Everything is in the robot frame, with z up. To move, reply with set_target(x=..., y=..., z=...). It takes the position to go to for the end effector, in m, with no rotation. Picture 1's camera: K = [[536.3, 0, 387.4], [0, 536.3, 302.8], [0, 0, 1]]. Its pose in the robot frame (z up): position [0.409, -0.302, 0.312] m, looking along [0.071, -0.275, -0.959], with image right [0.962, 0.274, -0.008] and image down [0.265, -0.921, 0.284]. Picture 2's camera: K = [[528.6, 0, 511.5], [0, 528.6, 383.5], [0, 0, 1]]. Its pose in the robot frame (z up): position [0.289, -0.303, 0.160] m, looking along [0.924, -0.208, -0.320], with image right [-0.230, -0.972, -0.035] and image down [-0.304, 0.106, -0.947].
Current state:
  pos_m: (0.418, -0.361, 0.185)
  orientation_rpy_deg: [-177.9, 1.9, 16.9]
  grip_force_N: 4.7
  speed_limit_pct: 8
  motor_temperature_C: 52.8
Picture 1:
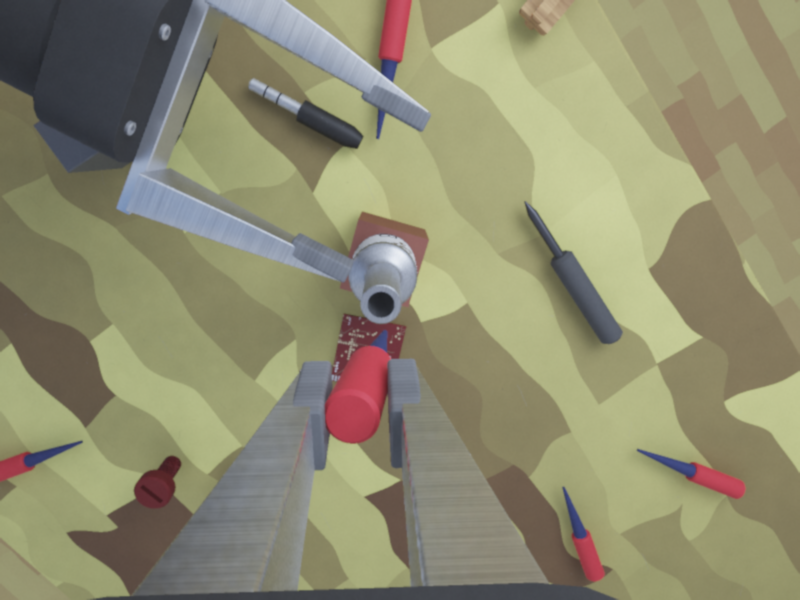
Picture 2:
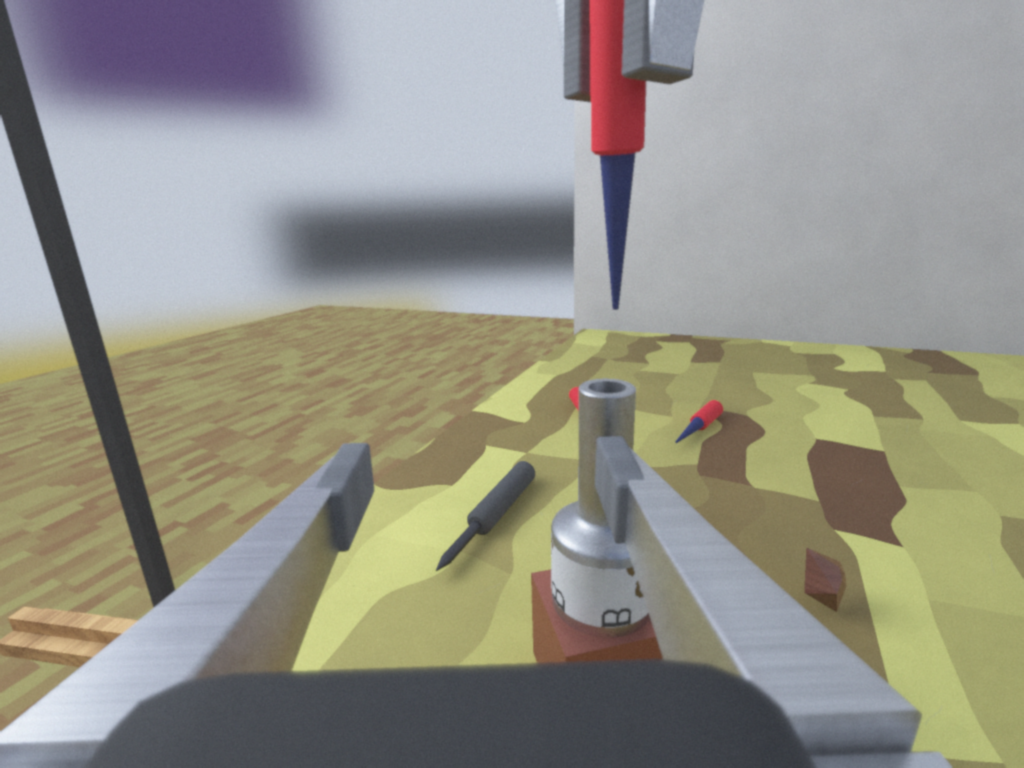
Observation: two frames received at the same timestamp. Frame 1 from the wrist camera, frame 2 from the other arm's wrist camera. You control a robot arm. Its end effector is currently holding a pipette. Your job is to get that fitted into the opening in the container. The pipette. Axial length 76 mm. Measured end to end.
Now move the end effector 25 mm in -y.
set_target(x=0.418, y=-0.386, z=0.185)
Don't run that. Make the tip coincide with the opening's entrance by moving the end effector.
set_target(x=0.415, y=-0.358, z=0.163)
